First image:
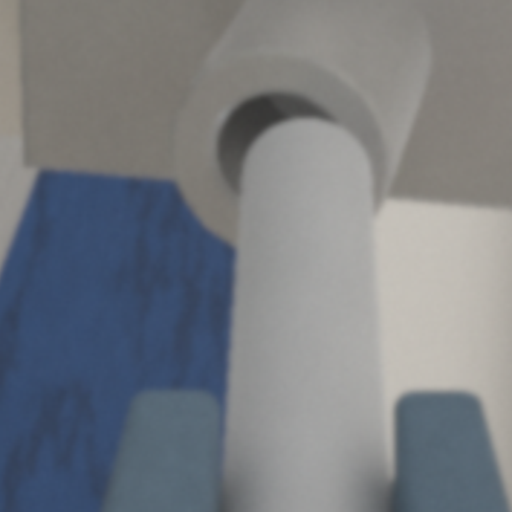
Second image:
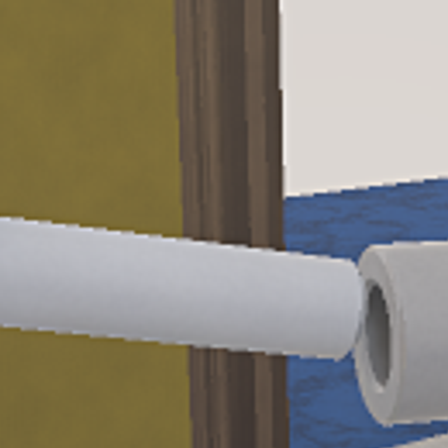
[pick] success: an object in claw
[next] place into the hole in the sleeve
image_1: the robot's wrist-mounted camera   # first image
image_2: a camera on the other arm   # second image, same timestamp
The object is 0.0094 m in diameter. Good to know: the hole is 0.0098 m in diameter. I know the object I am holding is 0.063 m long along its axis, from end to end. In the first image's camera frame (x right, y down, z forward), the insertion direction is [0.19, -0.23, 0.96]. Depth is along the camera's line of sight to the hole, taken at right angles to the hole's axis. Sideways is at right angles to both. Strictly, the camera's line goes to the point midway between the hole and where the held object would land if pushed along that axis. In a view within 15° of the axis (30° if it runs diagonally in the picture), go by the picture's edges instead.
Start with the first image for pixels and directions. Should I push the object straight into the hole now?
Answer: No. Tilt the object's rear end 12° left, pivoting on its tip. Move the object 2.2 mm left and 1.2 mm to the far side. Then push it straight in.
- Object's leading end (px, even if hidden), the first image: [306, 169]
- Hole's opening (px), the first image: [278, 157]
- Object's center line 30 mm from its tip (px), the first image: [306, 423]
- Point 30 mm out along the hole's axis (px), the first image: [176, 361]
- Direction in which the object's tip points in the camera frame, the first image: [0.00, -0.31, 0.95]
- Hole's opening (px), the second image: [374, 335]
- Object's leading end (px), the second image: [351, 310]
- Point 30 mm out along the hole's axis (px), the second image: [55, 359]
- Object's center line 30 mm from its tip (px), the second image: [34, 275]
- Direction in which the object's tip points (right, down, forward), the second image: [0.92, 0.07, 0.38]
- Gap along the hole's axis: 2.2 mm
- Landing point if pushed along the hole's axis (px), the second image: [373, 309]
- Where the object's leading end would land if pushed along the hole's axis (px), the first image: [312, 157]
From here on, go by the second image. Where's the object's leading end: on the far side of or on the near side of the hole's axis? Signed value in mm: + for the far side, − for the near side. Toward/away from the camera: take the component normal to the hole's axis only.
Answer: -0.4
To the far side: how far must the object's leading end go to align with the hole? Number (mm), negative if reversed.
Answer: 0.4
